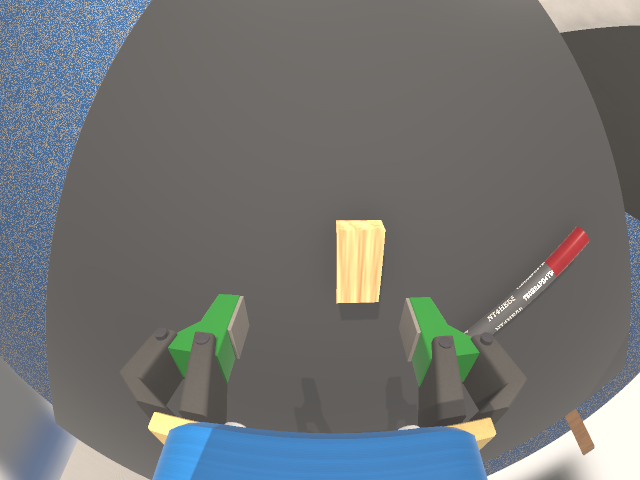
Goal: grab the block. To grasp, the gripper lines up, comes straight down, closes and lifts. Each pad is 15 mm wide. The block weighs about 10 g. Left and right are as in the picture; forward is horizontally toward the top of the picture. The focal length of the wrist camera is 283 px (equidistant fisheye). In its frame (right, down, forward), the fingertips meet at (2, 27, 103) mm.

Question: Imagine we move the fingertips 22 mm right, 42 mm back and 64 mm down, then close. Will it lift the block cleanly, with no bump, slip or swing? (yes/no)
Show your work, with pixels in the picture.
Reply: Open fingertips: (313, 294) and (403, 294)
Their height above the table: 5 mm
Way in: clear.
The fingers overlap it by 9 mm from their tips.
Width at the pads: 25 mm
Once gripped, the pads press on it head-on.
Weight: about 10 g
Center of mass: (358, 263), 22 mm horizontally from the middle of where it's gripped
The pads can hold that.
Answer: yes
